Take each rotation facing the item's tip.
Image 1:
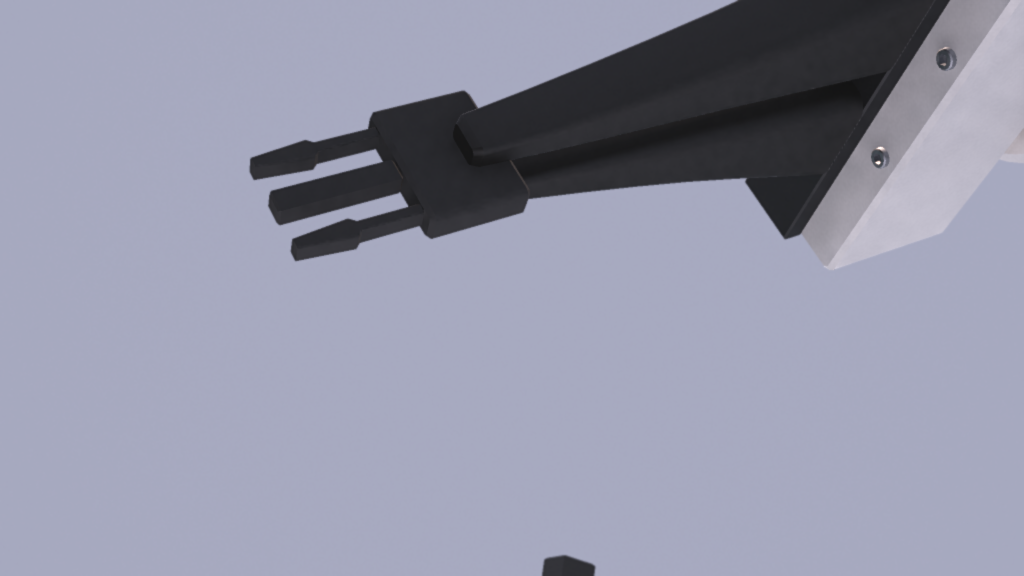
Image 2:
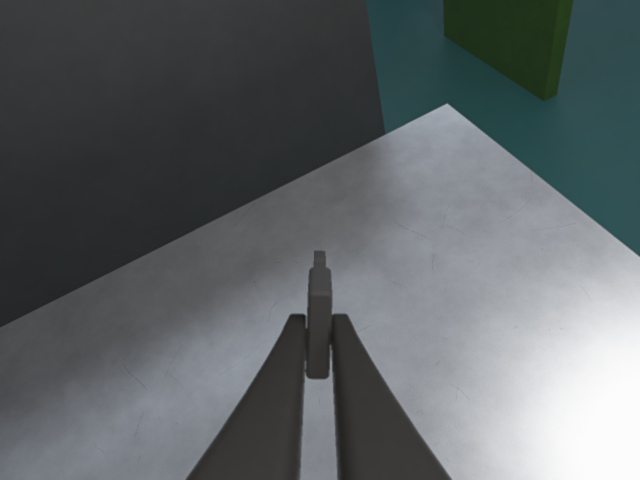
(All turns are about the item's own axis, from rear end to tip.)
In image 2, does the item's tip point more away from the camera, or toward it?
Away
